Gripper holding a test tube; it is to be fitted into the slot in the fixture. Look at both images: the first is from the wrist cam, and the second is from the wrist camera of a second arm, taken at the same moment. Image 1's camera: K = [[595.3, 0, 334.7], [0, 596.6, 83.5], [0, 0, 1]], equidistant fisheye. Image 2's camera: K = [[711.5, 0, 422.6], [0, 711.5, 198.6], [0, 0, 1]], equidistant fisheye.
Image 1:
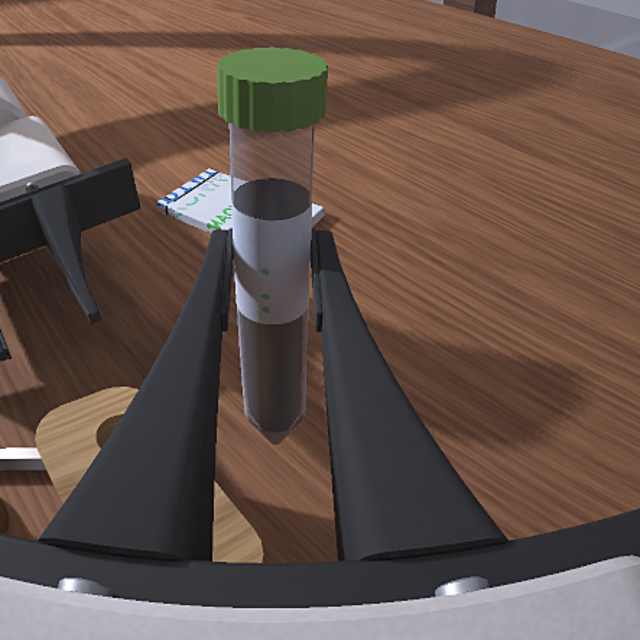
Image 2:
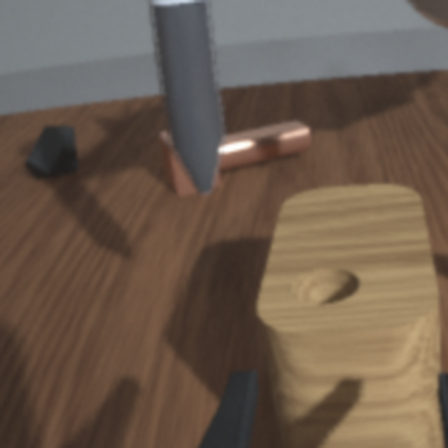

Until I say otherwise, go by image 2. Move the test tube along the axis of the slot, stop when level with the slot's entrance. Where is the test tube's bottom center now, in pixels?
[212, 233]
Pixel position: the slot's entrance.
[324, 285]
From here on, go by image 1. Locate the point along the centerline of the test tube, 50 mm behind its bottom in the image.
[272, 285]
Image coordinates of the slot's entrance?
[122, 435]
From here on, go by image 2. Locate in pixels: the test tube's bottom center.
[205, 193]
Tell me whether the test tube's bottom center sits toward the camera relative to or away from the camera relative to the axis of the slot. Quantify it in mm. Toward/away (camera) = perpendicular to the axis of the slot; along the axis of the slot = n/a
away, 34 mm
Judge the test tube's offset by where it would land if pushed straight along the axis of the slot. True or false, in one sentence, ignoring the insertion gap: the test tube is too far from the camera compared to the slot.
True, it is too far from the camera.
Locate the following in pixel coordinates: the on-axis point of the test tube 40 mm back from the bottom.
[182, 27]
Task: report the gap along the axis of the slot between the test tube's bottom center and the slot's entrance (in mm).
11 mm
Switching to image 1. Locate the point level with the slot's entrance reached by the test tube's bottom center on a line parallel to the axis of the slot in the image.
[276, 462]
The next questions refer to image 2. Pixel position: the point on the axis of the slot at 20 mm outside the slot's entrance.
[314, 196]
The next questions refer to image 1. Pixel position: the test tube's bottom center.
[275, 439]
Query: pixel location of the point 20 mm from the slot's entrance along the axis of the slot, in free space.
[108, 387]
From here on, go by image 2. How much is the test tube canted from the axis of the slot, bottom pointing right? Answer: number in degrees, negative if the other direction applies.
0
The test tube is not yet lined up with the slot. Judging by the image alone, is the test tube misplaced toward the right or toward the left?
Toward the left
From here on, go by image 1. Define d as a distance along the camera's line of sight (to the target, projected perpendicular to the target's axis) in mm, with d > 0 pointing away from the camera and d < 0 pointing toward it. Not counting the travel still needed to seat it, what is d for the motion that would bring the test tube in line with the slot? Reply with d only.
16
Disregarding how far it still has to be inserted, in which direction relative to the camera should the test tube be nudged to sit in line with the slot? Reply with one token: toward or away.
away
